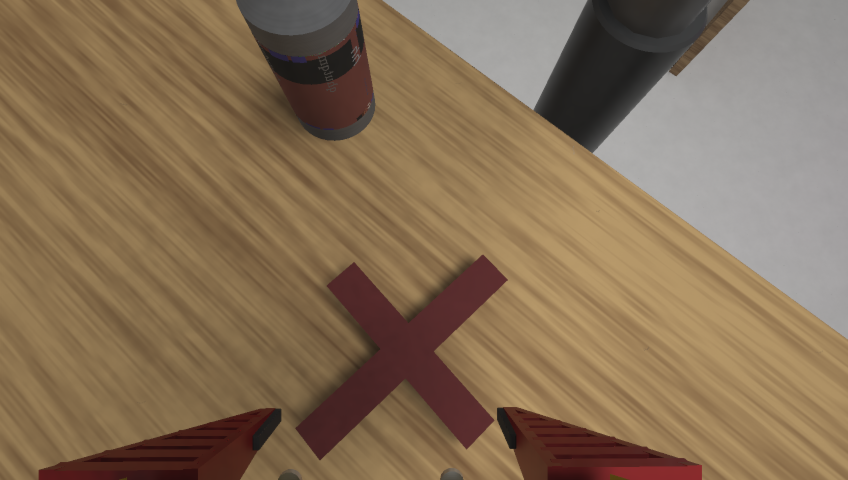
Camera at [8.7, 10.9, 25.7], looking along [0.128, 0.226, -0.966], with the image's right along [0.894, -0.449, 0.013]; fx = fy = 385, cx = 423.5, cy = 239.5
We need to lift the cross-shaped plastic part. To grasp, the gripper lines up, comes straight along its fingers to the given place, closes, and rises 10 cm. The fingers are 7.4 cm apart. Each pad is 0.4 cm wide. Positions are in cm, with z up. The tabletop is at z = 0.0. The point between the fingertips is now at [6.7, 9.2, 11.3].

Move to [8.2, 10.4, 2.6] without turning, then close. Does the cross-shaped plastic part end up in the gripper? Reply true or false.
false

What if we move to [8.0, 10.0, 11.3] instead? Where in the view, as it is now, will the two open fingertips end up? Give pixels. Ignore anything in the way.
[308, 374] and [517, 373]

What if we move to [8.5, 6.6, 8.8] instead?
[370, 444] and [555, 443]

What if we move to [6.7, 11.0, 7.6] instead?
[295, 360] and [460, 360]

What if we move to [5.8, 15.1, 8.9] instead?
[231, 285] and [401, 285]

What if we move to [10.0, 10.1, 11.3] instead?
[357, 345] and [562, 345]

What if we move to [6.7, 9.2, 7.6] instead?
[310, 399] and [480, 398]

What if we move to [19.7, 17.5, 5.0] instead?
[474, 153] and [598, 154]

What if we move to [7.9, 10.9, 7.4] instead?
[321, 350] and [483, 350]
